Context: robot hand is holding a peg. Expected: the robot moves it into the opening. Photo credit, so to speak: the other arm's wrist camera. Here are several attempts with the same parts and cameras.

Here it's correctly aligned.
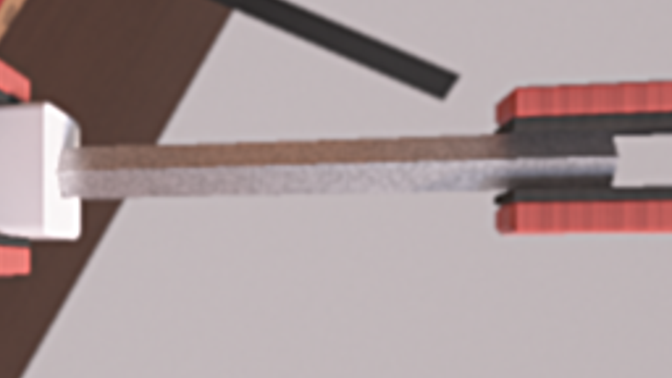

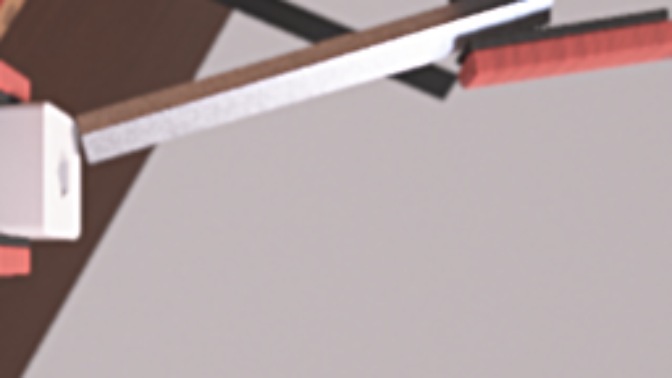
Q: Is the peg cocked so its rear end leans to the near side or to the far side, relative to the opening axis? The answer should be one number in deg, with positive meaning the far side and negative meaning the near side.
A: +13.3

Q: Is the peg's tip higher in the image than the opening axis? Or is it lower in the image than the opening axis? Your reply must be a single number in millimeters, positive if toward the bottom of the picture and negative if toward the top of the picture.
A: -6

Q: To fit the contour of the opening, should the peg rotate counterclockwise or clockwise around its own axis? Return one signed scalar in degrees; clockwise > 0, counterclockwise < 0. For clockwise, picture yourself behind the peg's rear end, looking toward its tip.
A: -1.1
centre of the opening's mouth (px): (63, 174)

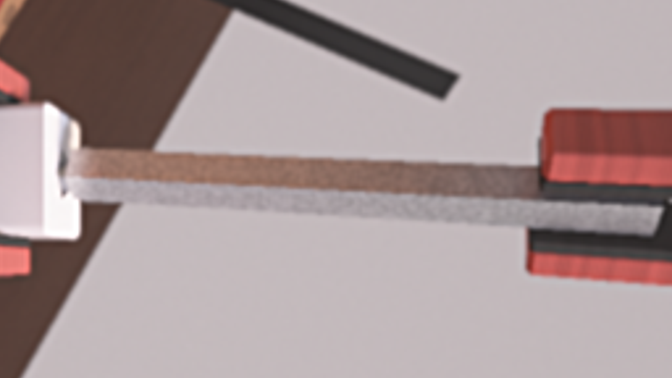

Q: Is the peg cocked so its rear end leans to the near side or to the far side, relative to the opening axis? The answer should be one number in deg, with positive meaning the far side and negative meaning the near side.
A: -9.1

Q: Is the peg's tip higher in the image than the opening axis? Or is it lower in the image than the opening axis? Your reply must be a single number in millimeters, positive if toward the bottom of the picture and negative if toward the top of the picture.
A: 0

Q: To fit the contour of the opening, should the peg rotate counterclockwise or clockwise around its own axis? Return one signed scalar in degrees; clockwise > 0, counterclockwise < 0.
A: +14.6
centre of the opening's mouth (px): (63, 174)

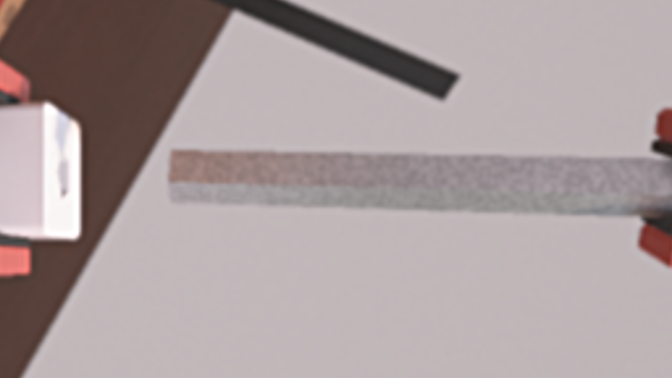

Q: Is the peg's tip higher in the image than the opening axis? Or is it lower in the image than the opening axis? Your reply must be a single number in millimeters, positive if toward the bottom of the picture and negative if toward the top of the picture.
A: 0

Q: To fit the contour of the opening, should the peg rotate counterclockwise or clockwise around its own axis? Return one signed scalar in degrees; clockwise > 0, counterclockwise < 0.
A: +22.3
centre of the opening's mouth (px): (63, 174)

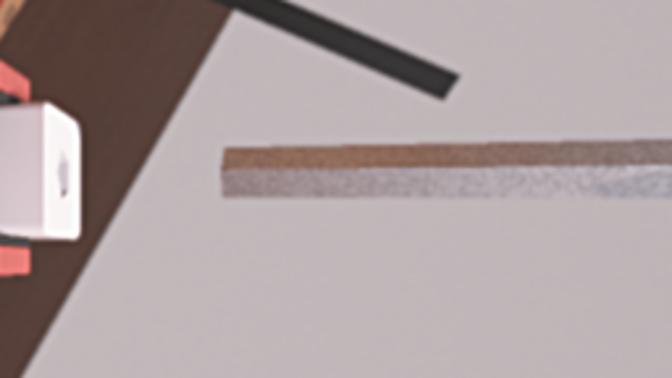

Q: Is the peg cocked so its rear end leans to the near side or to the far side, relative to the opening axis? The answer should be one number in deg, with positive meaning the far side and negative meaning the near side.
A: -5.3

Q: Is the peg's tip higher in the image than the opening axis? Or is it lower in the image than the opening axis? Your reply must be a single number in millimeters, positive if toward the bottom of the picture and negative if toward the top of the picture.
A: +1

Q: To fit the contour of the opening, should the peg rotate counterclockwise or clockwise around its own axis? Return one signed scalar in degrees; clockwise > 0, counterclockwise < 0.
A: -2.2
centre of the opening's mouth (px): (63, 174)

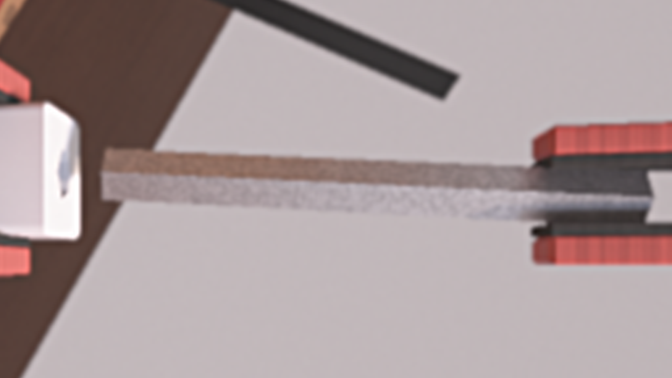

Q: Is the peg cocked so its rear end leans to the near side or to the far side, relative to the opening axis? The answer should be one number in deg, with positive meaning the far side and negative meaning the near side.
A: +2.4

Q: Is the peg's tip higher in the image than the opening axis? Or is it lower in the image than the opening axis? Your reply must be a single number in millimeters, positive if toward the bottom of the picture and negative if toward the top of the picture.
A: 0

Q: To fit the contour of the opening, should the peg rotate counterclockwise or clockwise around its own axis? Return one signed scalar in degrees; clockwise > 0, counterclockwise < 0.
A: 0.0
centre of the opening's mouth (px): (63, 174)

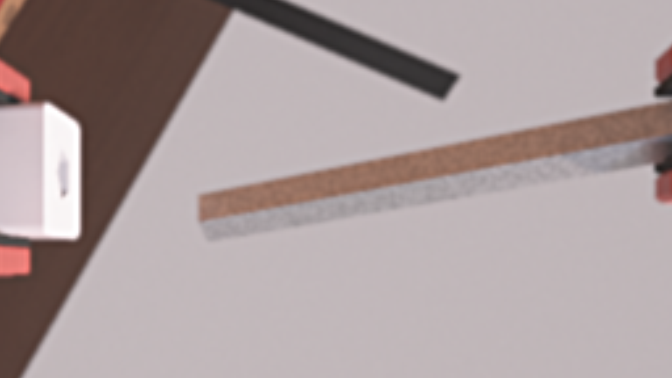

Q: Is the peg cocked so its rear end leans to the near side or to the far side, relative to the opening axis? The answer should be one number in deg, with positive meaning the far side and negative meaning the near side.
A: -11.3

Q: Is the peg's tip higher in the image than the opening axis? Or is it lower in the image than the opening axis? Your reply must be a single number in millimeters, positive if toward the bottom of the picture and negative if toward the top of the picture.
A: +8

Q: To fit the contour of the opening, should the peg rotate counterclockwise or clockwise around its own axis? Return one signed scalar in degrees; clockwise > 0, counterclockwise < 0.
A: +14.2
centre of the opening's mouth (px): (63, 174)

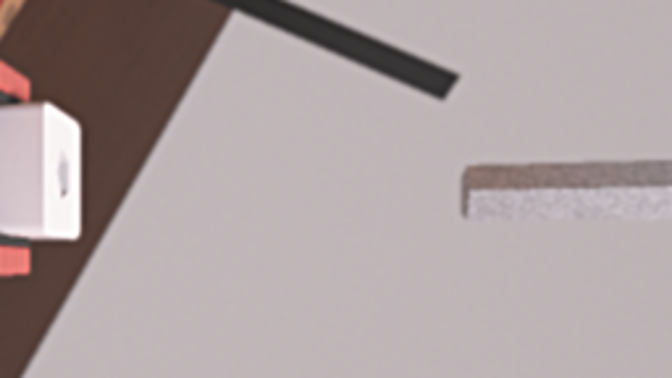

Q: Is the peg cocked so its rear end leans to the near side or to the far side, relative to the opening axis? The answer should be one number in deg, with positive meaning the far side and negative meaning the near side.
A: 0.0

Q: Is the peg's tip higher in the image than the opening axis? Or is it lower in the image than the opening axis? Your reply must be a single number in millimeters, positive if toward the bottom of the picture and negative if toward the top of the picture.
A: +5

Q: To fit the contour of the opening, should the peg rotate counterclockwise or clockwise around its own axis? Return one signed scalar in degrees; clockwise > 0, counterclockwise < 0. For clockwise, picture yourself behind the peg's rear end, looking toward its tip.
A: -0.9
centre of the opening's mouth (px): (63, 174)
